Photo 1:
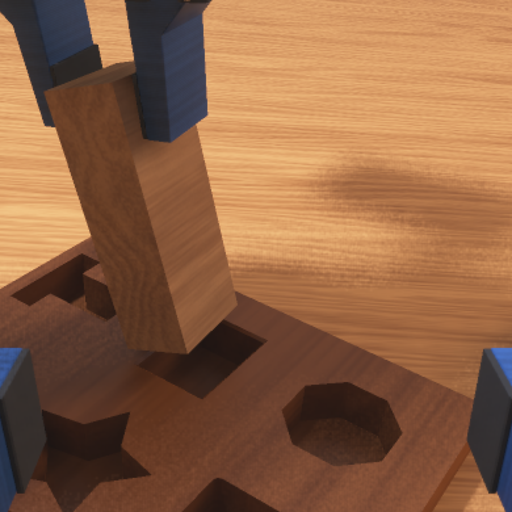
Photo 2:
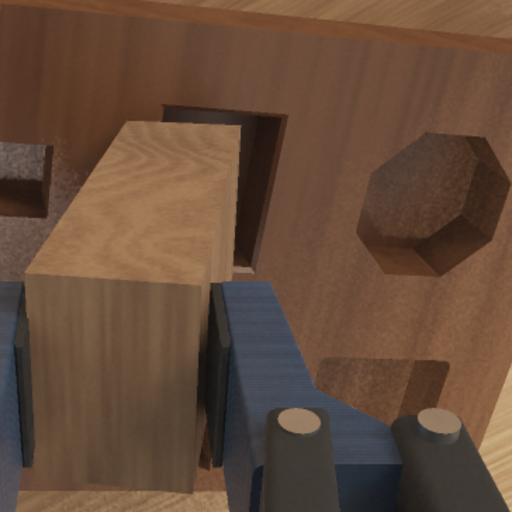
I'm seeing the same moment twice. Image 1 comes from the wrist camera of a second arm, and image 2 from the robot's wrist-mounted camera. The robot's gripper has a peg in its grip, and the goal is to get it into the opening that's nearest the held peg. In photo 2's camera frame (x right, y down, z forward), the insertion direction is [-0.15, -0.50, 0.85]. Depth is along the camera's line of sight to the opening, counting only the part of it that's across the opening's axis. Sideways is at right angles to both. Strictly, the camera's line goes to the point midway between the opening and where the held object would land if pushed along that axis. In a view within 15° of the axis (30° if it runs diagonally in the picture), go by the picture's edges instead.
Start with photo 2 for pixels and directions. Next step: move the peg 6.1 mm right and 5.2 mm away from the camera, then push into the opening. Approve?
Not yet. Swing the peg's tail end 14 degrees right and 12 degrees away from the camera, pivoting on its tip. Roll it 7 degrees clockwise, as seen from its tail end. Then make that move, and slide it straight in.

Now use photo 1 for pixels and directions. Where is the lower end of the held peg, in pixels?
(184, 326)

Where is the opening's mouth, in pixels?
(202, 351)

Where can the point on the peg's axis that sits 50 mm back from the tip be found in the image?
(142, 176)

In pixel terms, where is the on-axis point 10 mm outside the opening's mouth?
(203, 327)

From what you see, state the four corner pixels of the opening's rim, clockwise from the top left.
(137, 362), (203, 311), (263, 340), (201, 397)

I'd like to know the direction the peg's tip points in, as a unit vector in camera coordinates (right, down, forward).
[0.19, 0.83, 0.52]

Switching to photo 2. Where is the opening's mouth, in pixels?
(210, 193)

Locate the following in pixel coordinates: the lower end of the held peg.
(181, 200)

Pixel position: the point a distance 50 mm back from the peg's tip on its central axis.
(144, 299)

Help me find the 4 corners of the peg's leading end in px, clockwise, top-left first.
(127, 120), (240, 125), (232, 275), (126, 268)

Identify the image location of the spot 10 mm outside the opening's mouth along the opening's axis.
(221, 211)

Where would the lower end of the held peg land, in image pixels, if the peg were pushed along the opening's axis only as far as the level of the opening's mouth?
(175, 189)

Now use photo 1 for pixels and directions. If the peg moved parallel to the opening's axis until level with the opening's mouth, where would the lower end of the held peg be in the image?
(184, 341)
